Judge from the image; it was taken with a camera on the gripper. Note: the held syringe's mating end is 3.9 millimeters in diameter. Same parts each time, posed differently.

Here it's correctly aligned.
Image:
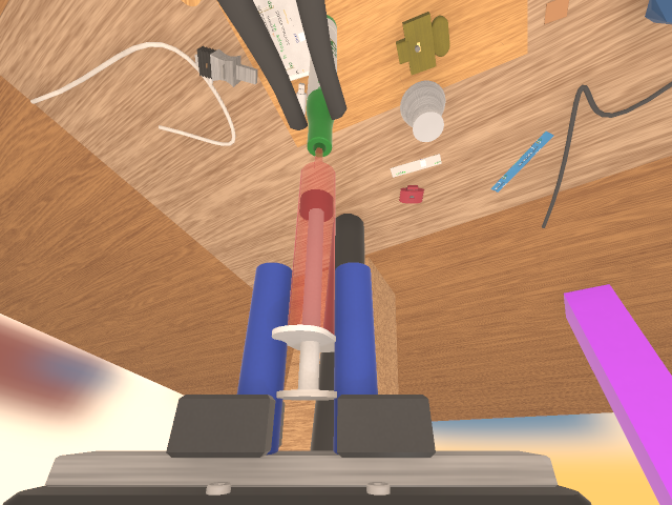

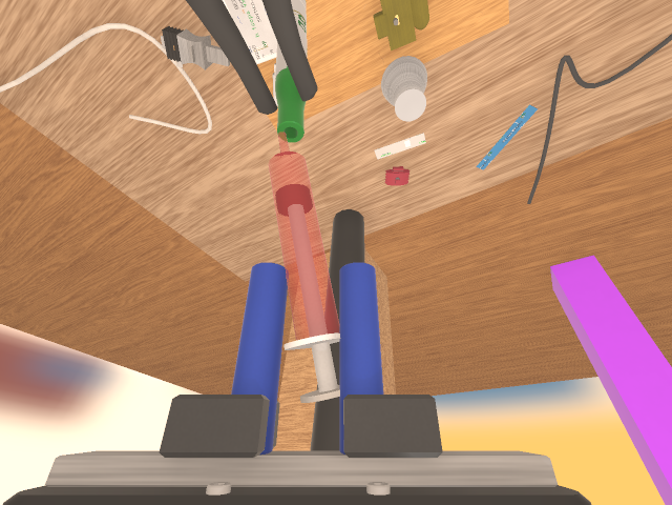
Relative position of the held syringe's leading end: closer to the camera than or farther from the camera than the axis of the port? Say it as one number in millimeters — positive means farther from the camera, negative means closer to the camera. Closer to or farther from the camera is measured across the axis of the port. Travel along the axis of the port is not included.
-1.2
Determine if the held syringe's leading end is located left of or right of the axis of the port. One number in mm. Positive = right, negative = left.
-3.5
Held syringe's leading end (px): (281, 134)

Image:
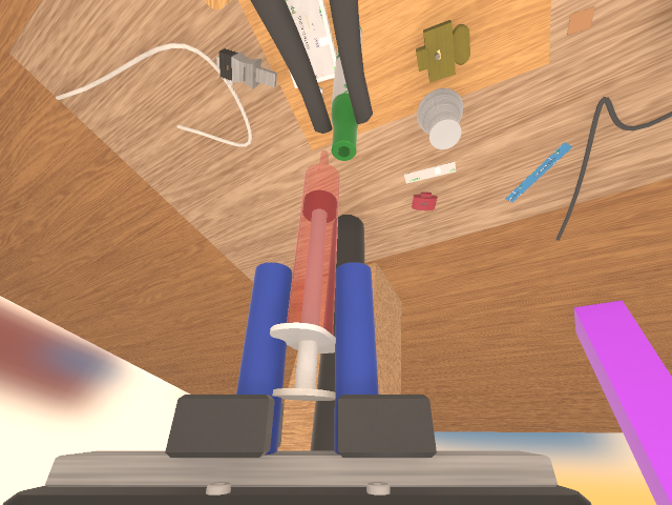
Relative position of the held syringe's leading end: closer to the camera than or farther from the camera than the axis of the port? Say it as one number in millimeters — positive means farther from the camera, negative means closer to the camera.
+1.1
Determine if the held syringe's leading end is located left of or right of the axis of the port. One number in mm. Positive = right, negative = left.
-8.4
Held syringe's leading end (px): (324, 153)

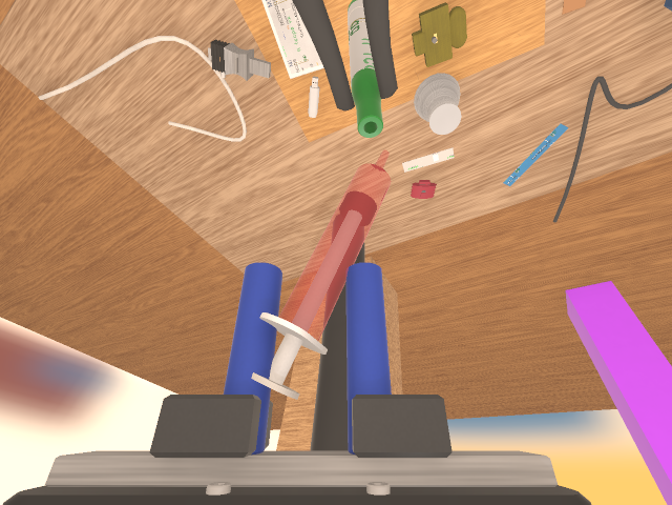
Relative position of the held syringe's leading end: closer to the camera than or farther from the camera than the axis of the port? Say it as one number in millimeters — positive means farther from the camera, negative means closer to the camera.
+4.7
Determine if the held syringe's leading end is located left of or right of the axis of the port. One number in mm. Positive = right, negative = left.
+5.2
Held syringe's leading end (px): (385, 152)

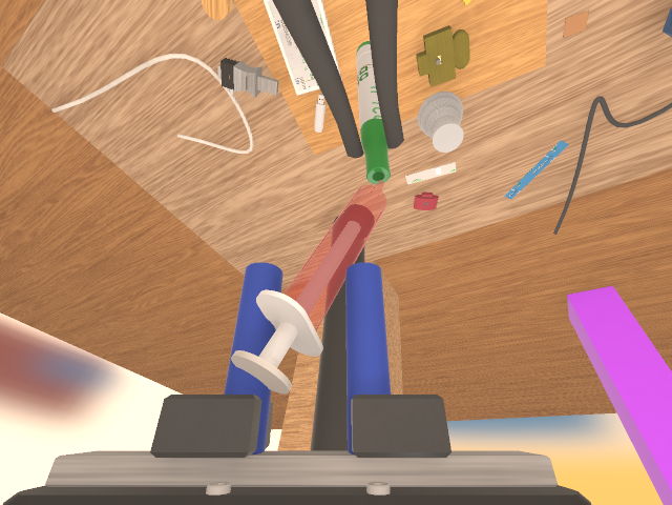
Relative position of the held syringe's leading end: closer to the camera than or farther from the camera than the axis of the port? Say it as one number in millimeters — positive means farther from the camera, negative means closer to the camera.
+2.0
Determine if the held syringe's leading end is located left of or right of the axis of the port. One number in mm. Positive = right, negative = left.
+1.1
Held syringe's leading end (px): (381, 183)

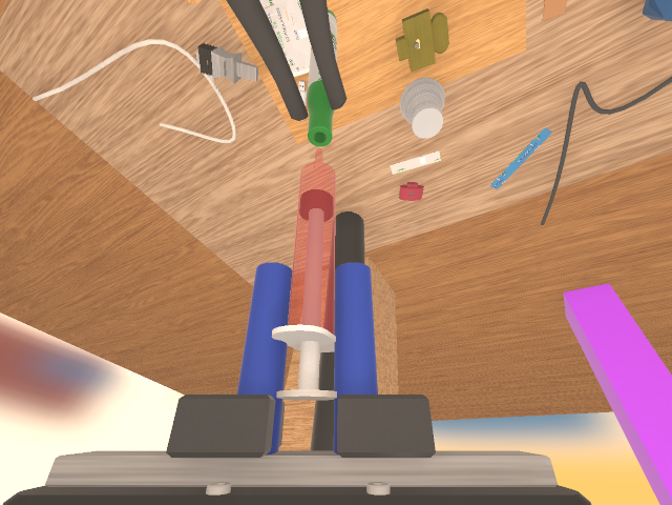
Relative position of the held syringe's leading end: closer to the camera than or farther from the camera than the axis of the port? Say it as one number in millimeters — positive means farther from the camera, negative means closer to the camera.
+0.4
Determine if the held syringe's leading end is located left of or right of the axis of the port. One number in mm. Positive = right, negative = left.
0.0
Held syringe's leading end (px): (319, 150)
